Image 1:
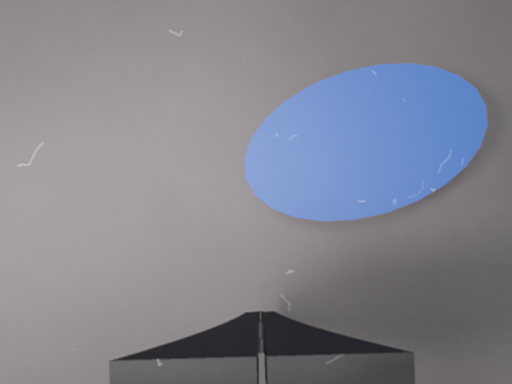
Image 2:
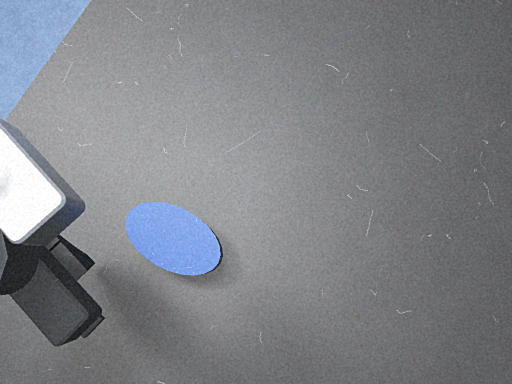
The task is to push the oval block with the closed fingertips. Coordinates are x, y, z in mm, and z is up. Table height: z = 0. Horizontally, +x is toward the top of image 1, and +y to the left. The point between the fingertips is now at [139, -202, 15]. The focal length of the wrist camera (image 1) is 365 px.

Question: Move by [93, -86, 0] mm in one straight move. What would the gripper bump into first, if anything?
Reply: The oval block
